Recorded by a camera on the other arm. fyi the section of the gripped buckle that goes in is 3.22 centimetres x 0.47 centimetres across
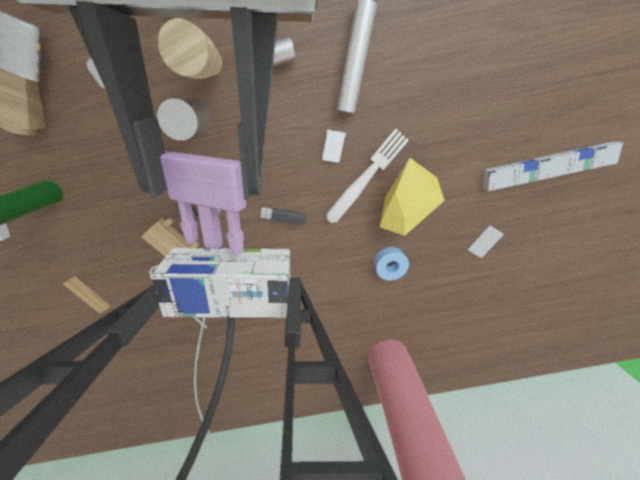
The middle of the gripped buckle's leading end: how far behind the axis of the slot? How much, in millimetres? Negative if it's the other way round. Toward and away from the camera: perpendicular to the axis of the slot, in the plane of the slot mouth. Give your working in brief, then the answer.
Leading end at x=214, y=246, slot at x=224, y=257
Gap along the axis ≈ 2.4 mm
Pushed straight in, it lands at x=214, y=250
Its miss has a component of 8.2 px away from the viewer
Scale that way ≈ 1.1 px/mm
Offset = 8.2 / 1.1 = 7.5 mm
=> 7.5
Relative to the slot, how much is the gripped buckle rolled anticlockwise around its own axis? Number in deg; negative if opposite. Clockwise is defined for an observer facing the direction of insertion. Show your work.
Across its leading end, its midline runs from x=189, y=240 to x=240, y=253
Matched to the slot, that would run from x=182, y=246 to x=245, y=246
So it's rolled about 23° clockwise
=> -23
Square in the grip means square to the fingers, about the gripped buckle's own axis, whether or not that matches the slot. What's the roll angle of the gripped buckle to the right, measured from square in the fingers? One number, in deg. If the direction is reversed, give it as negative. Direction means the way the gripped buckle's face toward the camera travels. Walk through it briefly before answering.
Across its leading end, its midline runs from x=189, y=240 to x=240, y=253
Square in the fingers, that would run from x=182, y=246 to x=245, y=246
So it's rolled about 23° to the left
=> -23
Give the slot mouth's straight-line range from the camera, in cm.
13.2 cm
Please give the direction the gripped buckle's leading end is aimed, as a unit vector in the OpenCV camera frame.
[-0.03, 0.87, 0.49]
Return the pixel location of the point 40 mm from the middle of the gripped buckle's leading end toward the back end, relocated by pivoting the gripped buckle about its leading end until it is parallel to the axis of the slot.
x=199, y=159
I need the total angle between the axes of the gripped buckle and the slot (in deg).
0°
